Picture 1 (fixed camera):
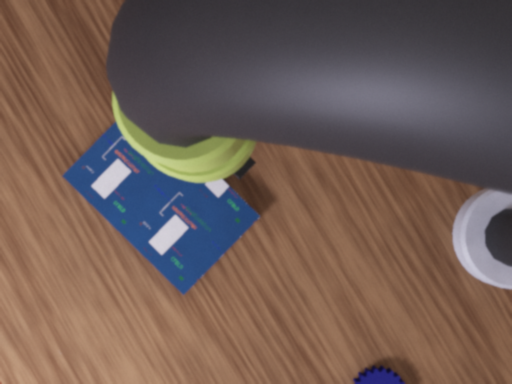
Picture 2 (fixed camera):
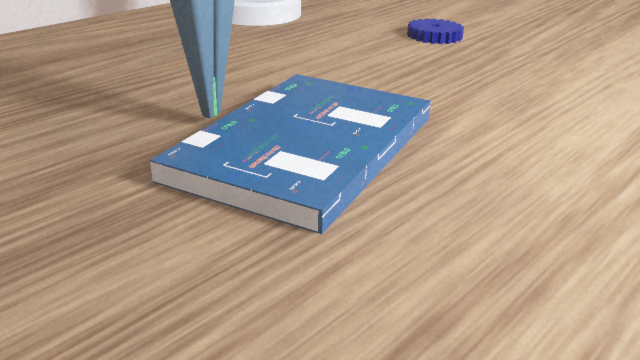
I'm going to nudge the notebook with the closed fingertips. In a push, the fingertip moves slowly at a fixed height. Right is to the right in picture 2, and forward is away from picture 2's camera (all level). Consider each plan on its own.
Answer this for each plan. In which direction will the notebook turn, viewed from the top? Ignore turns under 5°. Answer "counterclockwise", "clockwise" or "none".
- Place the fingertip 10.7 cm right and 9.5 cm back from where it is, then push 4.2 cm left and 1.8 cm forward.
clockwise
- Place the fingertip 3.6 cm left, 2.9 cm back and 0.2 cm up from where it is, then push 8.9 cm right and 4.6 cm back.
counterclockwise
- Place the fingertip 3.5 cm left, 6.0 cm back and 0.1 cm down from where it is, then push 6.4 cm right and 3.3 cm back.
counterclockwise
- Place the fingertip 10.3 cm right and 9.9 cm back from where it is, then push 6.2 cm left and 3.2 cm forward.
clockwise
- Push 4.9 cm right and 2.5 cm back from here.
none
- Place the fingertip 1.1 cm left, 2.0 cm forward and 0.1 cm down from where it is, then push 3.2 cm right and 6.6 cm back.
counterclockwise
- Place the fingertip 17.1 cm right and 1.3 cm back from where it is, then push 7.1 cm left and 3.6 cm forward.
counterclockwise
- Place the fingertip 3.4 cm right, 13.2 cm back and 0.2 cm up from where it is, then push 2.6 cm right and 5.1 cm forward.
counterclockwise
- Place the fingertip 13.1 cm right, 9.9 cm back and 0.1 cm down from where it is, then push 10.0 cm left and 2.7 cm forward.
clockwise
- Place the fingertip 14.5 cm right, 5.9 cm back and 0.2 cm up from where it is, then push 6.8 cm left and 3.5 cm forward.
counterclockwise
